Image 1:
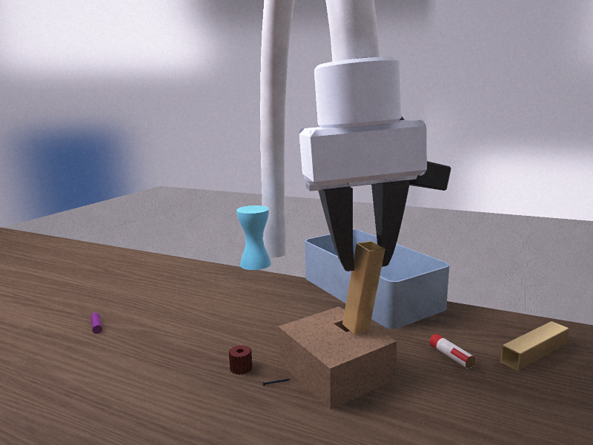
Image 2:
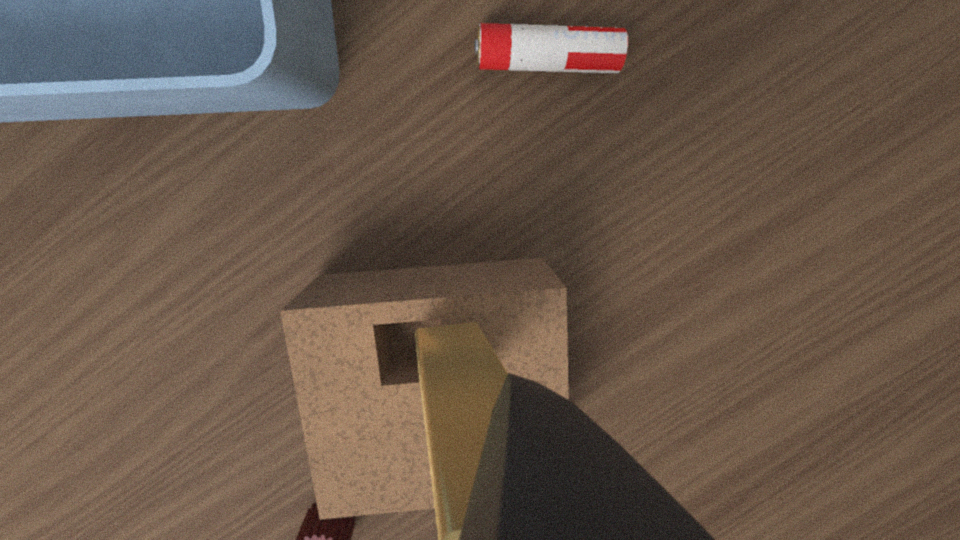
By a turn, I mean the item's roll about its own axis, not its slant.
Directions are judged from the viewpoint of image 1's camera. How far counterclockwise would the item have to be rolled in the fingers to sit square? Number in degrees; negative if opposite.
-22
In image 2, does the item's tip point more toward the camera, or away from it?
Away
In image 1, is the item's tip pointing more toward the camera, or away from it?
Away
